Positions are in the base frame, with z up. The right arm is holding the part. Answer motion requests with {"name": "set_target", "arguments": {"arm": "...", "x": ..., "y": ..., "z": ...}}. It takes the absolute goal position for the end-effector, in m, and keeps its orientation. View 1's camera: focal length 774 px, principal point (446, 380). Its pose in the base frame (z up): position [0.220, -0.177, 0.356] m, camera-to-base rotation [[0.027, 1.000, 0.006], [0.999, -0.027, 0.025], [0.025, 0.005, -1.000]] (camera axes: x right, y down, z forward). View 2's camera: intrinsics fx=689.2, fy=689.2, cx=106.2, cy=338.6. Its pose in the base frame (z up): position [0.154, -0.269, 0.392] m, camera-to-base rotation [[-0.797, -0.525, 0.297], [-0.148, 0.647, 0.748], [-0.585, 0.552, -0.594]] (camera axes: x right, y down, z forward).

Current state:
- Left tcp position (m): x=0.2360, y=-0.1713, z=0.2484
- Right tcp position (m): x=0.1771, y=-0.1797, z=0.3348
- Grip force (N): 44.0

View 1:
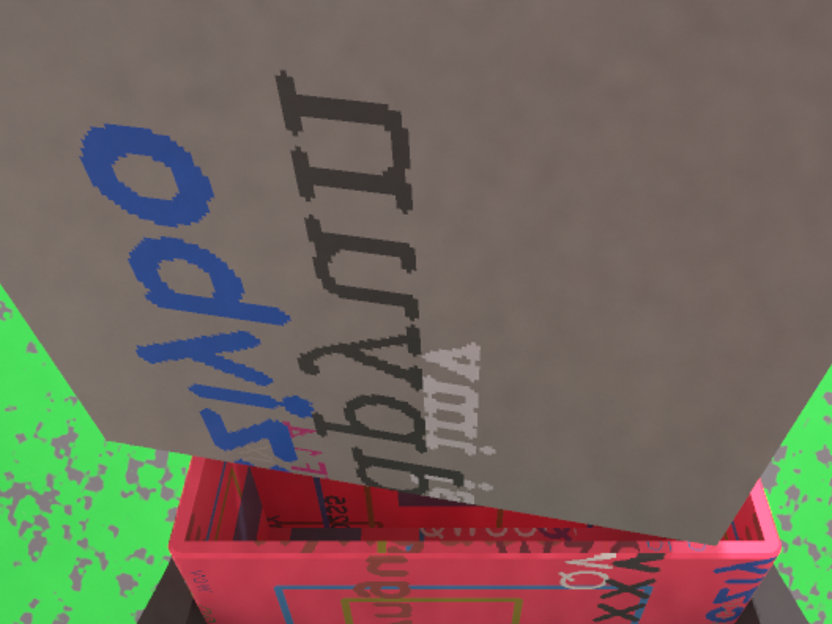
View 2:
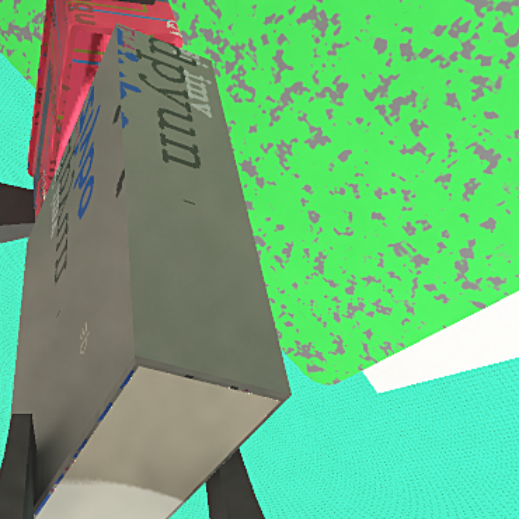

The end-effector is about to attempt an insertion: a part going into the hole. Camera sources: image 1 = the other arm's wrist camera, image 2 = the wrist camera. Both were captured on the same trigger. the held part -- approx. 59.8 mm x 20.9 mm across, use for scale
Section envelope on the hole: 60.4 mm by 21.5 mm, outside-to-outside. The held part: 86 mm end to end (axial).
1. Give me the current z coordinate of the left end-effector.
0.2484 m
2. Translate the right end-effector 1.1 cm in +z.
{"name": "set_target", "arguments": {"arm": "right", "x": 0.1771, "y": -0.1797, "z": 0.3458}}
